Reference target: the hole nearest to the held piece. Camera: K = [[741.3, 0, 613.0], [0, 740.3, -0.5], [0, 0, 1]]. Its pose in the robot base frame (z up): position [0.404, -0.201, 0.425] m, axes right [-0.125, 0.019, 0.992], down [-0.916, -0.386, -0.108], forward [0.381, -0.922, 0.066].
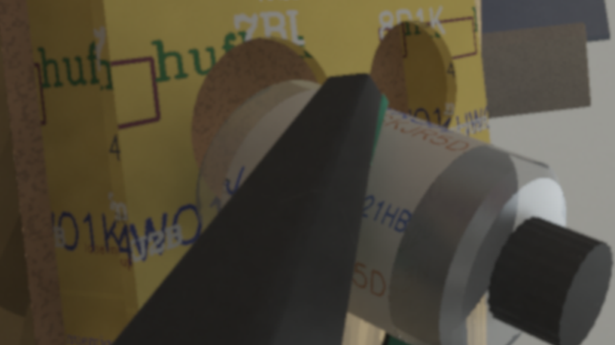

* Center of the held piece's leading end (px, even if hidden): (270, 161)
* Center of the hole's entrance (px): (271, 123)
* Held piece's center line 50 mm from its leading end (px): (494, 257)
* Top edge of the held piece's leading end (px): (290, 88)
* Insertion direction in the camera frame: [-0.91, 0.10, 0.39]
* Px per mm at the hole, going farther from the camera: 4.3
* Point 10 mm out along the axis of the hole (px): (310, 121)
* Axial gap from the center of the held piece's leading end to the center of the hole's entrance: 6 mm
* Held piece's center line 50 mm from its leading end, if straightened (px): (505, 158)
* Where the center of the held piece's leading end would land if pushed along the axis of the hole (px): (246, 161)
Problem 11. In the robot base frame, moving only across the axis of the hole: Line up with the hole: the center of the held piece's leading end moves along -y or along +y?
-y
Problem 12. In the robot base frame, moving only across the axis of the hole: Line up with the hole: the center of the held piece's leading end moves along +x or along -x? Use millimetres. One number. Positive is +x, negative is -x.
8
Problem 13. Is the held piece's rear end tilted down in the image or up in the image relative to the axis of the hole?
Down
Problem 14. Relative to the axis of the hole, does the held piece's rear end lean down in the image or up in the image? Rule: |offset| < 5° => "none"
Down
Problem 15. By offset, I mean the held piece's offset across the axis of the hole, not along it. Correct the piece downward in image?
No
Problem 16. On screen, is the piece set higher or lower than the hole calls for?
lower
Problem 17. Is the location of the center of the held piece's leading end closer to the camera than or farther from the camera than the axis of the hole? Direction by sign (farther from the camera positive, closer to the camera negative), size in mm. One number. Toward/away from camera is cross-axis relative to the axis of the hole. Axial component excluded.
-5
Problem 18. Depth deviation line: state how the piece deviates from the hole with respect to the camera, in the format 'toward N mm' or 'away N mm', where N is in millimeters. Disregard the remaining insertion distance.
toward 5 mm
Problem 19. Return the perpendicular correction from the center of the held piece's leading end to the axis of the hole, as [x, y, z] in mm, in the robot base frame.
[7.7, -3.0, 2.9]
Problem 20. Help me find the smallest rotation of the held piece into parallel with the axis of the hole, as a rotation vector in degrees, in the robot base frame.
[-3, 15, -8]
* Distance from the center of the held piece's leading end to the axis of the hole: 9 mm
